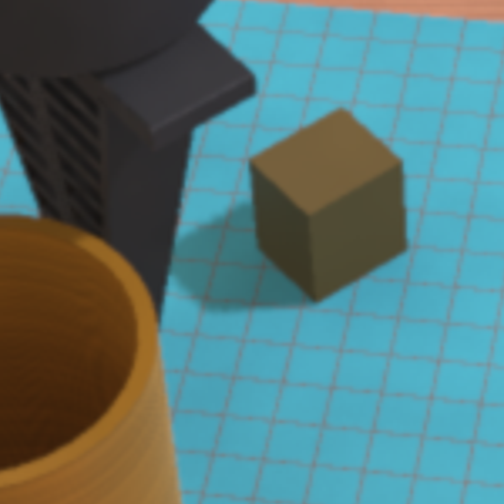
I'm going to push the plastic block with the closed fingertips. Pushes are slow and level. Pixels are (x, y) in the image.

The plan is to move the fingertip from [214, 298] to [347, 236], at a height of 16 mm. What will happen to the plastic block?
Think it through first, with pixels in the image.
In the image, it goes mostly right.
The center of mass is at [329, 205]. Projected to the push's height, it's at [328, 200].
The push's line passes below the center of mass.
Pushing right, below the center of mass, turns it counterclockwise.
Answer: It slides, and turns counterclockwise by about 25° (seen from above).
